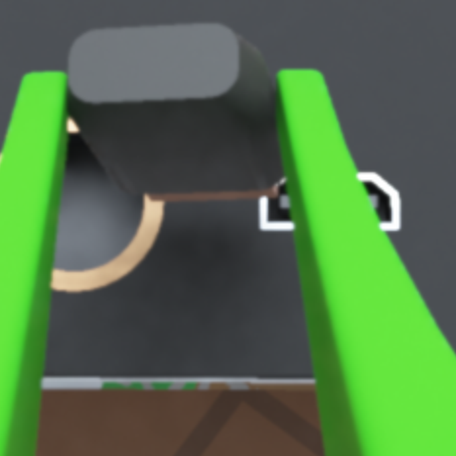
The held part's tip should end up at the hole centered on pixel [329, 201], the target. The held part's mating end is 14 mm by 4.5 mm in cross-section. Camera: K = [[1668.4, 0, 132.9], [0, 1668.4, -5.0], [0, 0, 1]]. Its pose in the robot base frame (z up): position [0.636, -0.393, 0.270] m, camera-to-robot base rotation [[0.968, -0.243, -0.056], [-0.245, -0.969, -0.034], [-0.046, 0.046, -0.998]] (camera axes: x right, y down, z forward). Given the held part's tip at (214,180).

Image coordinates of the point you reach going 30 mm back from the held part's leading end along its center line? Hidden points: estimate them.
(163,83)
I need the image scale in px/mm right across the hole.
8.7
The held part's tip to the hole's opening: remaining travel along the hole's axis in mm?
Hard to tell from nearly end-on: about 5 to 25 mm. A look from the side would help.
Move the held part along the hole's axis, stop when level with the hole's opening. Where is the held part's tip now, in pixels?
(214,190)
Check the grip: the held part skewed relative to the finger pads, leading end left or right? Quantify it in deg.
Right, 10°
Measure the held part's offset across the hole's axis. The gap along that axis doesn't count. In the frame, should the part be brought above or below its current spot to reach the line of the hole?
Below
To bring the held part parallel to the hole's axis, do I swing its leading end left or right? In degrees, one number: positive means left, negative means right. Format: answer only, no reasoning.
9
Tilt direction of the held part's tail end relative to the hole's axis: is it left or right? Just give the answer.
Left
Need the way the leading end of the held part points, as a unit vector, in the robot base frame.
[0.05, -0.47, -0.88]
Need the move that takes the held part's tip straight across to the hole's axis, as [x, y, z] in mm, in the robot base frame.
[12.7, -4.3, 0.3]
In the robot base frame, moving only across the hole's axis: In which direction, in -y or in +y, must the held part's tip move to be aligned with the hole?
-y
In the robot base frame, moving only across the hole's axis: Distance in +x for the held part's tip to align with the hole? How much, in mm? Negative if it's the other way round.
12.7
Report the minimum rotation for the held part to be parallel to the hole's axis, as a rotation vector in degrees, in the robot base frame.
[14, 6, -2]
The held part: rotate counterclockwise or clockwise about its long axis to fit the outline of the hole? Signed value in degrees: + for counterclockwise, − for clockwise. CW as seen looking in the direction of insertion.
0
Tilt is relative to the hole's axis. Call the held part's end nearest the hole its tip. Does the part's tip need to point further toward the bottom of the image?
No
